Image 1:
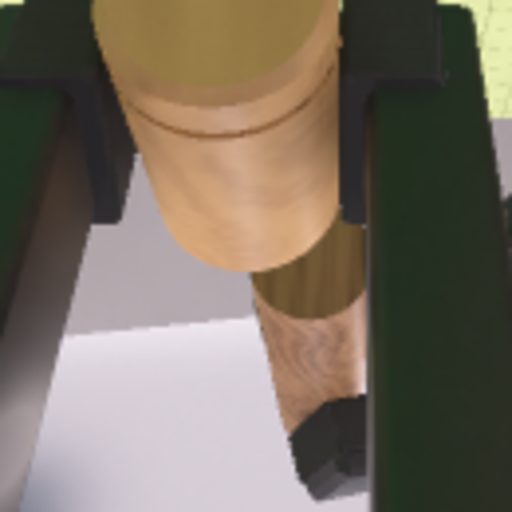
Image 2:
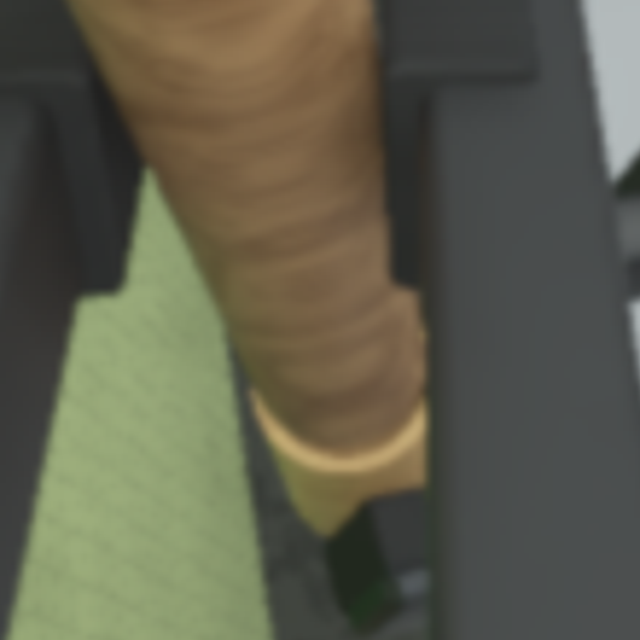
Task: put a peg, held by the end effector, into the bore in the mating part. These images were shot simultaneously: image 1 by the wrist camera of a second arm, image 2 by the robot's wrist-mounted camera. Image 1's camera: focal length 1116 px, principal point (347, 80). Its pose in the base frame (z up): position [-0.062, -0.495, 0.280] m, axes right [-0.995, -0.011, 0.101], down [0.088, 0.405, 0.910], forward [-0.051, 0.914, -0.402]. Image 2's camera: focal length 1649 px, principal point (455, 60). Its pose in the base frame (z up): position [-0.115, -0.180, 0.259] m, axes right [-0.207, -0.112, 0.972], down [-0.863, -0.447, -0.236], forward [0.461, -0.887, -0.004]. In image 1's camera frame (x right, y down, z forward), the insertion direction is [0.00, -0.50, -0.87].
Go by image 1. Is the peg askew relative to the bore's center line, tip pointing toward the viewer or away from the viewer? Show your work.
Tip at (310, 258)
50 mm back along its center line: (316, 352)
If it were straight, that would be at (318, 359)
The difference has a component of 7.4 px away from the viewer
At about 5.49 px/mm, that's 7.4 / 5.49 = 1.3 mm
Its back end leans asin(1.3 / 50) = 1° that way, so its tip points toward the viewer
Answer: toward
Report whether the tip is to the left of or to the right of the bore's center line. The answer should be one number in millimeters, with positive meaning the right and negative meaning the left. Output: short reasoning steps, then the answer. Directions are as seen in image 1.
Tip at (310, 258), bore at (249, 184)
Gap along the axis ≈ 26.7 mm
Pushed straight in, it lands at (304, 178)
Its miss has a component of 55.1 px to the right
Scale that way ≈ 8.35 px/mm
Offset = 55.1 / 8.35 = 6.6 mm
Answer: 6.6
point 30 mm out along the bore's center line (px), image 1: (265, 272)
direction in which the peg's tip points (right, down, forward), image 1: [0.01, -0.48, -0.88]
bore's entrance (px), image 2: (346, 379)
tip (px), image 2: (339, 362)
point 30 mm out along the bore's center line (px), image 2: (327, 290)
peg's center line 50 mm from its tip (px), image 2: (275, 157)
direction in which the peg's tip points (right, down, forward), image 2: [0.03, 0.47, 0.88]
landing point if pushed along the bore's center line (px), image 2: (354, 433)
